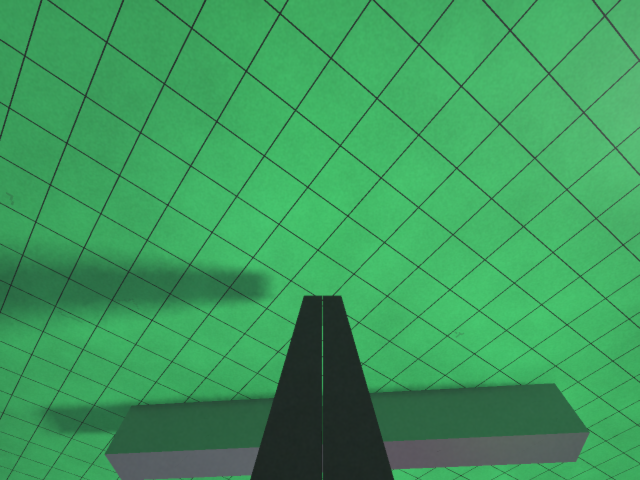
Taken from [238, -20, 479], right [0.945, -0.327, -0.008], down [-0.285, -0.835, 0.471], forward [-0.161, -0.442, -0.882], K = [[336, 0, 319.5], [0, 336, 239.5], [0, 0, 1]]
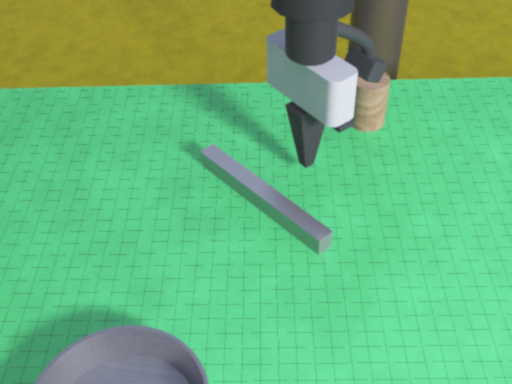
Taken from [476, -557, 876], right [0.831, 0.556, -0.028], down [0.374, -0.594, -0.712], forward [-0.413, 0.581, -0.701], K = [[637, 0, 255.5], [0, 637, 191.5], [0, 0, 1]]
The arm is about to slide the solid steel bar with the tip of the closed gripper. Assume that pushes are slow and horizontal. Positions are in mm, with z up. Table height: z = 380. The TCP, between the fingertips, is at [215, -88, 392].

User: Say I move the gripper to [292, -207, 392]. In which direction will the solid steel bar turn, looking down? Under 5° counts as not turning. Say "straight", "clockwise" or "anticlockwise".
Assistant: clockwise
